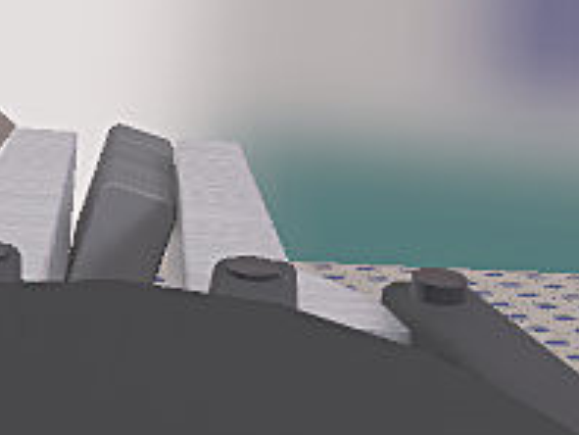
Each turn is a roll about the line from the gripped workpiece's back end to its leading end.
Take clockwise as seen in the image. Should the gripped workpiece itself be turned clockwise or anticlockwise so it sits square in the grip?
anticlockwise
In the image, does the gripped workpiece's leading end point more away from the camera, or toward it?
away
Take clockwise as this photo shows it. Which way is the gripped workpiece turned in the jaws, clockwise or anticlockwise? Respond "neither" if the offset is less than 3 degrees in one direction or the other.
clockwise
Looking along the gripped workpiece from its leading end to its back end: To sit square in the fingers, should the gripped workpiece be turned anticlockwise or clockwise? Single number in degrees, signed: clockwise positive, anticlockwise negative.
15
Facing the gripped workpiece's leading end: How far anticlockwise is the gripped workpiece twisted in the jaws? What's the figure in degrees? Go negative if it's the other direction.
15
